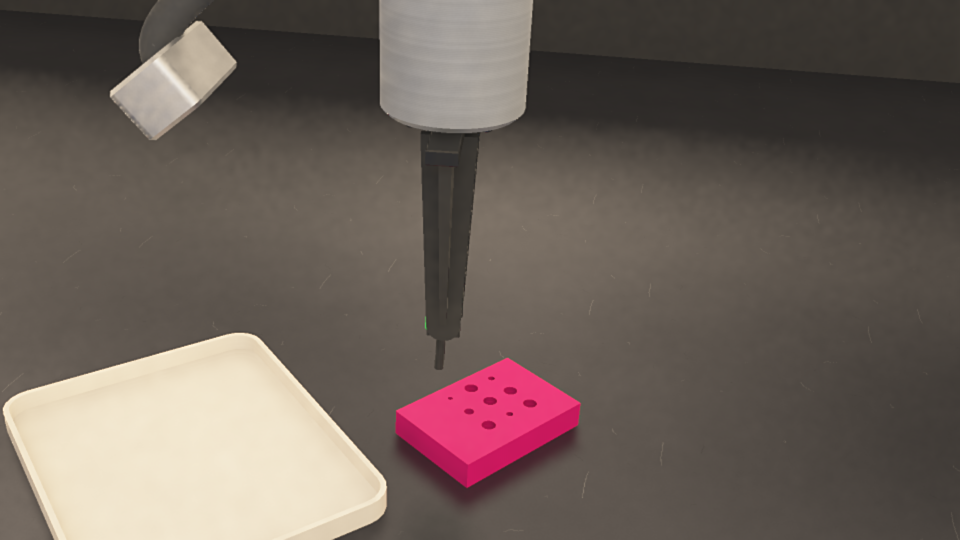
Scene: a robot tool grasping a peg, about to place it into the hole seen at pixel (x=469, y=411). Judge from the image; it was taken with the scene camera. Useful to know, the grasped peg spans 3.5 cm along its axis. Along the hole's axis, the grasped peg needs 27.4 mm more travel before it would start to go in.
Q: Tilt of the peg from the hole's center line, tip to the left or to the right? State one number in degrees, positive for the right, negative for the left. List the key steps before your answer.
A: Tip at (438, 367)
10 mm back along its center line: (440, 349)
If it were straight, that would be at (439, 349)
The difference has a component of 0.8 px to the right
At about 2.2 px/mm, that's 0.8 / 2.2 = 0.4 mm
Its upper end leans asin(0.4 / 10) = 2° that way, so its tip points to the left
So: -2

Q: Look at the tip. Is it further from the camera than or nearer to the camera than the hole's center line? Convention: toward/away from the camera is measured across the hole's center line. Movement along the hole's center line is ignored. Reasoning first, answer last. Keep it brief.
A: Tip at (438, 367), hole at (469, 411)
Gap along the axis ≈ 27.4 mm
Pushed straight in, it lands at (437, 415)
Its miss has a component of 5.7 px nearer to the camera
Scale that way ≈ 1.26 px/mm
Offset = 5.7 / 1.26 = 4.5 mm
So: nearer

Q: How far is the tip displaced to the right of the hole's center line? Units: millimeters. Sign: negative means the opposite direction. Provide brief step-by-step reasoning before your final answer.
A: Tip at (438, 367), hole at (469, 411)
Gap along the axis ≈ 27.4 mm
Pushed straight in, it lands at (437, 415)
Its miss has a component of 31.6 px to the left
Scale that way ≈ 2.1 px/mm
Offset = 31.6 / 2.1 = 15.0 mm
So: -15.0

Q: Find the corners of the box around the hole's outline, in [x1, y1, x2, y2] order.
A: [464, 408, 474, 414]

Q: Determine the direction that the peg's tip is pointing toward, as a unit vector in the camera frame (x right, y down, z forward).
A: [-0.08, 0.87, 0.48]

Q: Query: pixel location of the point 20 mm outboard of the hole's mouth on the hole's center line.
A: (470, 376)

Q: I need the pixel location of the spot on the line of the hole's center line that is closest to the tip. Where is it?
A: (471, 363)
